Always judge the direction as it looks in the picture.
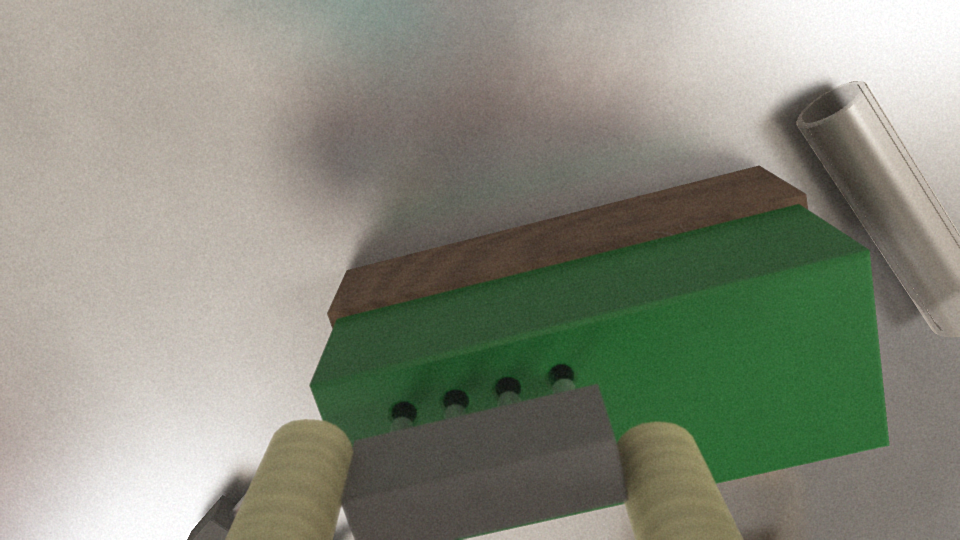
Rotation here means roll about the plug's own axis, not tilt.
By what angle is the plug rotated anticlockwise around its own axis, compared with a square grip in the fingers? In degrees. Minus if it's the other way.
15
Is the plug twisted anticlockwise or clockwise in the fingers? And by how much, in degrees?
anticlockwise, 15 degrees
